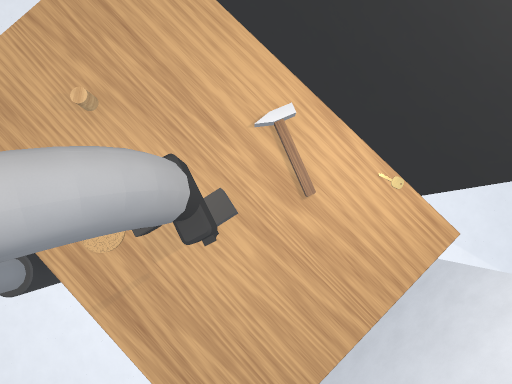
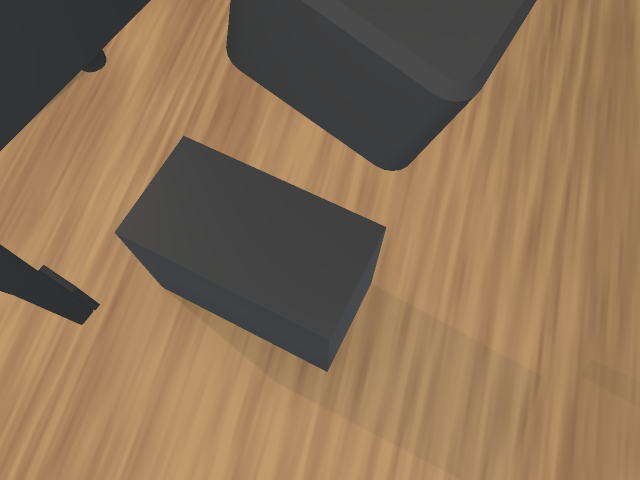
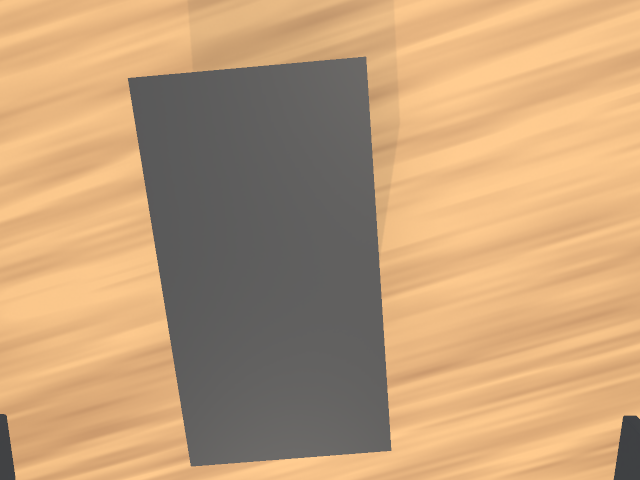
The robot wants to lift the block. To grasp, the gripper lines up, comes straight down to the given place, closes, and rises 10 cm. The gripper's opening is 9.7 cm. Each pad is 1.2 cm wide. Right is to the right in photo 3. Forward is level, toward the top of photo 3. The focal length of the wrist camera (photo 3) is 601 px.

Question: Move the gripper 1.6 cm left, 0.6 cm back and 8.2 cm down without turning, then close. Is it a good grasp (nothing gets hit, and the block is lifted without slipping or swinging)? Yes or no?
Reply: Yes

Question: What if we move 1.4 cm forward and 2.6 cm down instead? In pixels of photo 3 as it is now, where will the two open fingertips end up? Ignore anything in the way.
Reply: (69, 305) and (561, 307)
